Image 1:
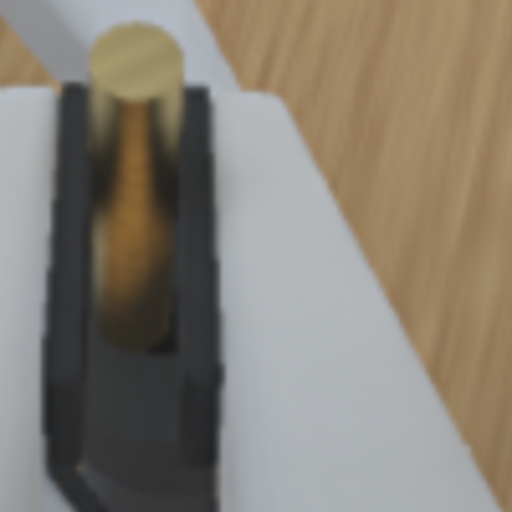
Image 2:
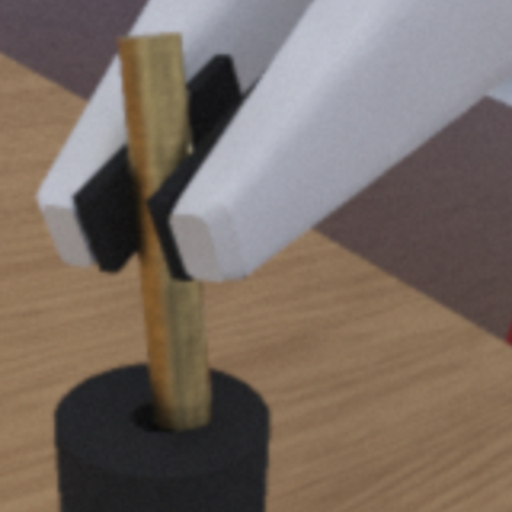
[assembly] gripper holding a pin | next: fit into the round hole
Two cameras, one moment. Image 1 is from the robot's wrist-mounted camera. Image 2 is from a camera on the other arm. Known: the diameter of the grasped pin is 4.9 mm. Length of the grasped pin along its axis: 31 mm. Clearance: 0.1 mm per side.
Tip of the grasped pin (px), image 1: [132, 319]
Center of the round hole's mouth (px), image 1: [166, 321]
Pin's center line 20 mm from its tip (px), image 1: [134, 169]
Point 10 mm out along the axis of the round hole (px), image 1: [146, 244]
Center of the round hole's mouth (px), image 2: [161, 415]
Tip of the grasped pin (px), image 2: [183, 417]
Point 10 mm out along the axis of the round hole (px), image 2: [161, 308]
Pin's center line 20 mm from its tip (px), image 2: [162, 180]
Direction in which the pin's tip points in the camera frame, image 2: [0.09, 0.96, 0.27]
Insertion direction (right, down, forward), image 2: [0.00, 0.92, 0.40]
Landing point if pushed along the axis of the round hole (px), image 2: [183, 422]
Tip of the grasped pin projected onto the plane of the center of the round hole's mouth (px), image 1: [133, 323]
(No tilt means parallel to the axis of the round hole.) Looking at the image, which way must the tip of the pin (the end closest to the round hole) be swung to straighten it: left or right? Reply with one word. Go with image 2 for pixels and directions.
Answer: left
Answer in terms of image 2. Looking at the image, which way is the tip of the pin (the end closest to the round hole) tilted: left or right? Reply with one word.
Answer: right
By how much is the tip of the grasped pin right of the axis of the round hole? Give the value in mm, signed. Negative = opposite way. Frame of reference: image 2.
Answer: 1.8
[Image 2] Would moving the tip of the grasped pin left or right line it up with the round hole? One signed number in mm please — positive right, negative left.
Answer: -1.8
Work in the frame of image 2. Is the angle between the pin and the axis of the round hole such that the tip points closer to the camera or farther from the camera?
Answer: Closer
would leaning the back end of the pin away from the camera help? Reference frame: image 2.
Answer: no
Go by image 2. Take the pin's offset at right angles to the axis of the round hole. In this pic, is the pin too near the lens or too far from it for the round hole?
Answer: Too near
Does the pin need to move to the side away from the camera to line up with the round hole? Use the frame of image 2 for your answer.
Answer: Yes
